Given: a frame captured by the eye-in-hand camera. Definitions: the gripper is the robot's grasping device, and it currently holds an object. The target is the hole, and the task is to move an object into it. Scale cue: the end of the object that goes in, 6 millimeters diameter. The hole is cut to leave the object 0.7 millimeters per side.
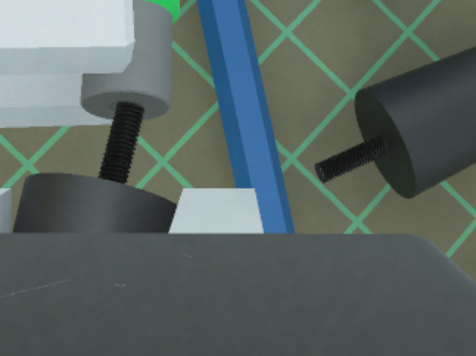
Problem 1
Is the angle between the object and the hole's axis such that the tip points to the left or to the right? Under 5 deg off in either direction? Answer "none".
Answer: right

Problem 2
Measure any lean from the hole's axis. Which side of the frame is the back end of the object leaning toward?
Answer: Left

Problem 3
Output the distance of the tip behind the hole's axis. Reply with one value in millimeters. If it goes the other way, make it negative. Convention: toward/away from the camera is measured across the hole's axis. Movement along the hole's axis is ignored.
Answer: -8.1

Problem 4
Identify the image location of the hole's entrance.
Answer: (125, 107)

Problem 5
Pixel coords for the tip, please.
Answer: (131, 105)

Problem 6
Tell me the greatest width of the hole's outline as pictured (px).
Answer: 35

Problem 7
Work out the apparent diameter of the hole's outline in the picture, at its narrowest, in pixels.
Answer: 12

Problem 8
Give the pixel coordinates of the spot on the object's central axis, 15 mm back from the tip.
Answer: (113, 176)

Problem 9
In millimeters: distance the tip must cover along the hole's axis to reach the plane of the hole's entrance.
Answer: 2.7 mm

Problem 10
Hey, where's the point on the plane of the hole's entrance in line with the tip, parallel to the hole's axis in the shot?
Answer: (131, 93)

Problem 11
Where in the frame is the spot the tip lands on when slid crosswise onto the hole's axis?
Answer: (124, 118)
